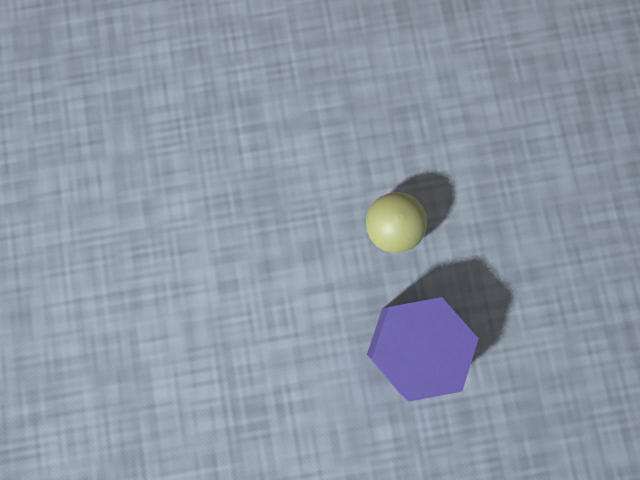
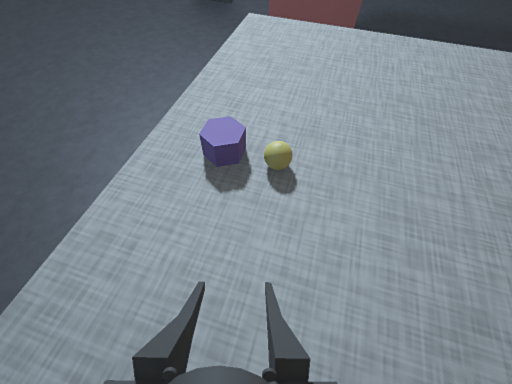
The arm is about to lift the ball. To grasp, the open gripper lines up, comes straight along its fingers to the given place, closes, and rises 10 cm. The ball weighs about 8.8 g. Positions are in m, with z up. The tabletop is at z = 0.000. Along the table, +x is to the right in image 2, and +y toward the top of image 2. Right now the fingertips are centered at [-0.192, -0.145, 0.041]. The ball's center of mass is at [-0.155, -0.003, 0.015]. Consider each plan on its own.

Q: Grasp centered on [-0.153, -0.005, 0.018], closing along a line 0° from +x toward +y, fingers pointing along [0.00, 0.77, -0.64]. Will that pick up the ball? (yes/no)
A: yes

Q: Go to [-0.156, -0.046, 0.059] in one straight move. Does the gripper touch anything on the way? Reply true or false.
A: false

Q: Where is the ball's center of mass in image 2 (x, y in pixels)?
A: [278, 155]

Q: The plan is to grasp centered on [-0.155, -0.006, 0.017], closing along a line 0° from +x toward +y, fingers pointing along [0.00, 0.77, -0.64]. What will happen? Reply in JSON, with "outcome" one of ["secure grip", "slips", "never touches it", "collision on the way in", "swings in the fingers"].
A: {"outcome": "secure grip"}

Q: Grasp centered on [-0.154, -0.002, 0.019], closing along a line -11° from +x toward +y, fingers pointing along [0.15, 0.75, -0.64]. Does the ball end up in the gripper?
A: Yes.
